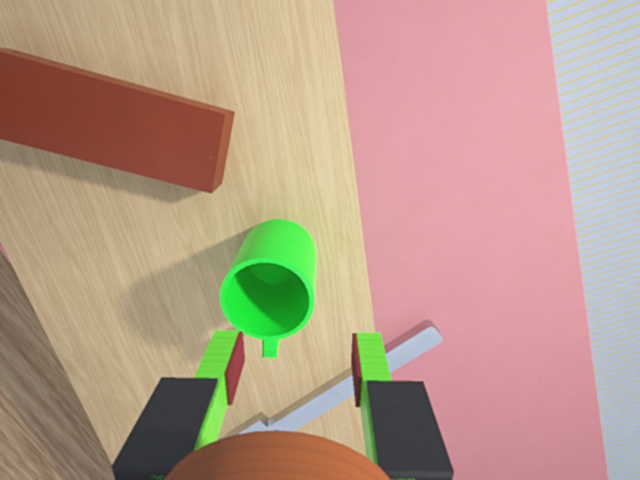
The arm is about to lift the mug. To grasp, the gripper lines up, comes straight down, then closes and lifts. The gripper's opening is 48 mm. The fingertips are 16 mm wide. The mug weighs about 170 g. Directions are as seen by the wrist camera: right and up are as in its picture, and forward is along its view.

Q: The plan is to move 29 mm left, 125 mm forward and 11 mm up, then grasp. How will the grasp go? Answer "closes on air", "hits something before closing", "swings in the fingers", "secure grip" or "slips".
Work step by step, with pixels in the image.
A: Open fingertips: (238, 287) and (300, 287)
Their height above the table: 61 mm
Way in: a finger hits the mug at (227, 307).
Answer: hits something before closing

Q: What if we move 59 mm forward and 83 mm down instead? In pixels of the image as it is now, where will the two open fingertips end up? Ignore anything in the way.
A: (263, 456) and (343, 458)

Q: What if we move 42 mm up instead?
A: (244, 251) and (351, 252)

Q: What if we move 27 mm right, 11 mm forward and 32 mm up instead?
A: (306, 271) and (406, 272)

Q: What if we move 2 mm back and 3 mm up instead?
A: (243, 340) and (351, 342)

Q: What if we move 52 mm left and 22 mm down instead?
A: (127, 394) and (234, 395)

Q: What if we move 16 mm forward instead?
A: (250, 336) and (348, 337)

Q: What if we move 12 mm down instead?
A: (244, 372) and (351, 373)
